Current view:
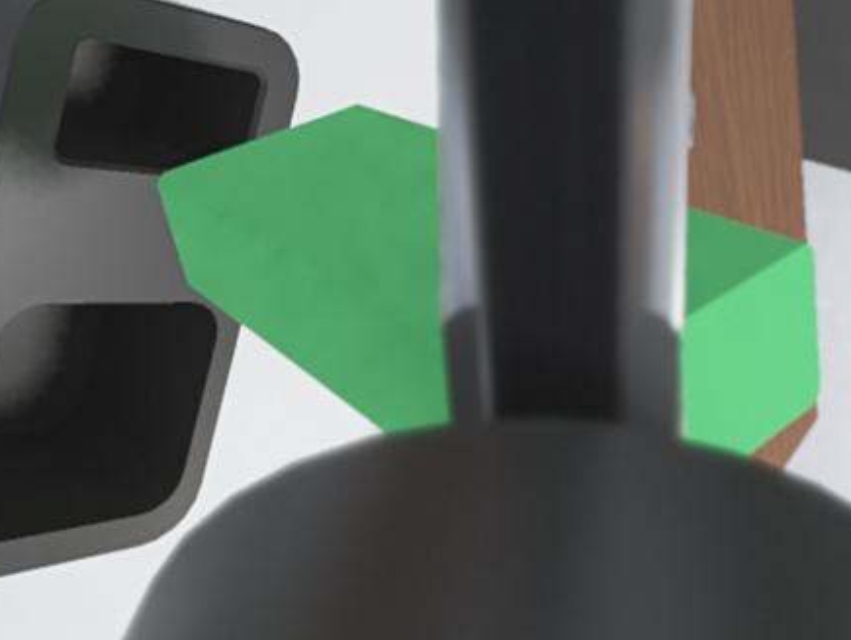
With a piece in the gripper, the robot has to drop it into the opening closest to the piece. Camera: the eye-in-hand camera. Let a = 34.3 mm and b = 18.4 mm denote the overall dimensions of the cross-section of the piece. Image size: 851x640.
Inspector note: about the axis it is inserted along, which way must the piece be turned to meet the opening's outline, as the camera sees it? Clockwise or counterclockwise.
clockwise
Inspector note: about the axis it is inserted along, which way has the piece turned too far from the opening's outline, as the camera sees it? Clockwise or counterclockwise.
counterclockwise
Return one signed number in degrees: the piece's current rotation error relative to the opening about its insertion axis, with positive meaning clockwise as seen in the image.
-29
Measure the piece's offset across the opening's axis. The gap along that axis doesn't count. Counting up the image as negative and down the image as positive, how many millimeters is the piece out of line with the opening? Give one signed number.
+4.5 mm
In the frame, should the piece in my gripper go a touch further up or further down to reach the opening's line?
up
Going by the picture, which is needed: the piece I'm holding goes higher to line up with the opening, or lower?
higher
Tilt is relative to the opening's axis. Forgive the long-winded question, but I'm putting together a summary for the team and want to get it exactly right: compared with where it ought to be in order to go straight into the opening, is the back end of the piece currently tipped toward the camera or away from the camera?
Toward
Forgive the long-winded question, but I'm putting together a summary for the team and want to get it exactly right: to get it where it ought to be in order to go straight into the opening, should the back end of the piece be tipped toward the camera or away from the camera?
Away
